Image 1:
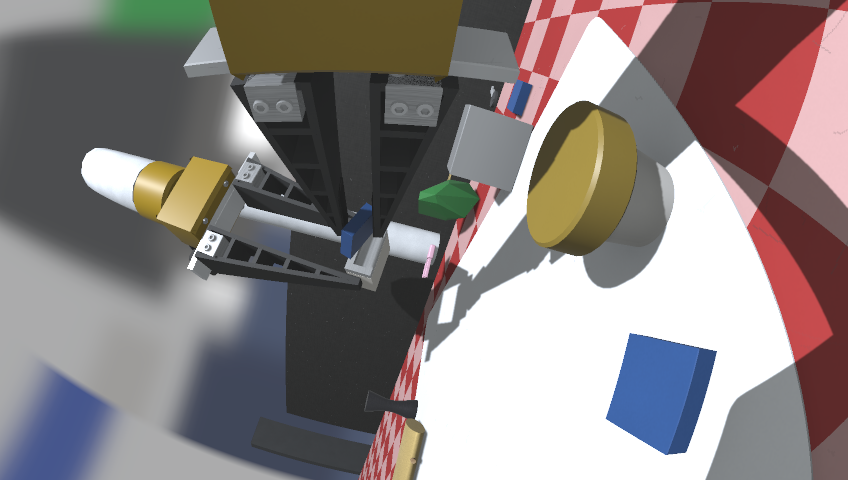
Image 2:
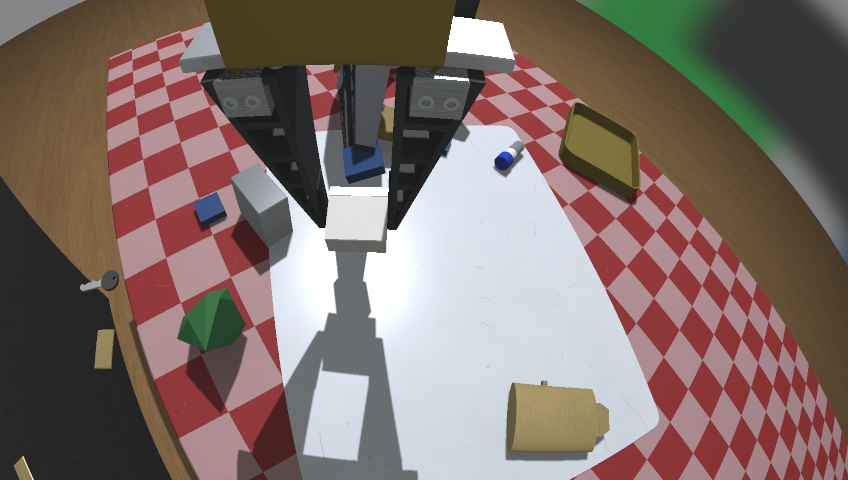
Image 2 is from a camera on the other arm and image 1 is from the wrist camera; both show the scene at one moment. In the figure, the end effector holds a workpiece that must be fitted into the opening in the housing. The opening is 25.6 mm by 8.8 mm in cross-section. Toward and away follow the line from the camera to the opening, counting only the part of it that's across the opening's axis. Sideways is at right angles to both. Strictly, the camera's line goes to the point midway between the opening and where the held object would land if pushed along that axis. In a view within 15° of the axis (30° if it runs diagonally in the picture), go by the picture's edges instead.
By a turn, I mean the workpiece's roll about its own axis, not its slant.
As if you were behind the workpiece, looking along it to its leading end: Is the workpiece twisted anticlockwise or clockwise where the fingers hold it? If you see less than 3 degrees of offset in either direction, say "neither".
Clockwise

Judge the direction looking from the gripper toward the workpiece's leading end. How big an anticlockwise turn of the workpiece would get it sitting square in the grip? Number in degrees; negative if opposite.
+30

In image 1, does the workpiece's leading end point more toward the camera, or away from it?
Away

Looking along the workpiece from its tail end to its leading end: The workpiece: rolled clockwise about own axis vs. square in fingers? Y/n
Yes
